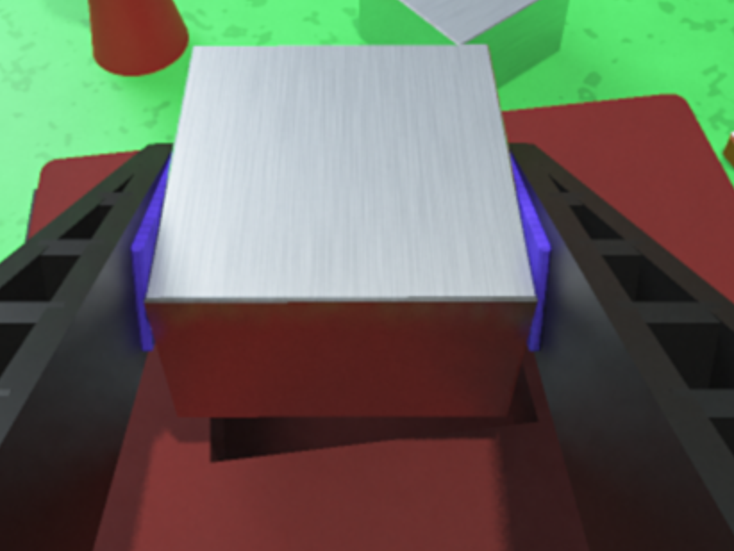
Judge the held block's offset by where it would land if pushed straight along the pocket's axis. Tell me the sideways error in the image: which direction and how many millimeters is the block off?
Left, 2 mm

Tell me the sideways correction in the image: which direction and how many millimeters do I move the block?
Right, 2 mm

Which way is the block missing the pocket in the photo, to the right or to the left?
It's missing it to the left.

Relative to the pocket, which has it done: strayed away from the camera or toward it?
toward

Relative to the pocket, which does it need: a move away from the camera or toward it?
away

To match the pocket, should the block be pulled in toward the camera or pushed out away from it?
Pushed out

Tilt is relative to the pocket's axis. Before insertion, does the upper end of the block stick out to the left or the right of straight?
right

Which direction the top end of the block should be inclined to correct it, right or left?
It should be inclined to the left.

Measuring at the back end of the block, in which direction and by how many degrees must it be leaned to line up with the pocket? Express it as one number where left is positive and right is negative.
+2°

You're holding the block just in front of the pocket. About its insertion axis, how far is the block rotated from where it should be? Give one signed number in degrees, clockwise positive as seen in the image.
+6°

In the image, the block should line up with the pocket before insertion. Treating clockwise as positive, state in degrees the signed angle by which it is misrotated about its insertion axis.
+6°

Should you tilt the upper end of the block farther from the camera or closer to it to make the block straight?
closer

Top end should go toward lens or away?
toward
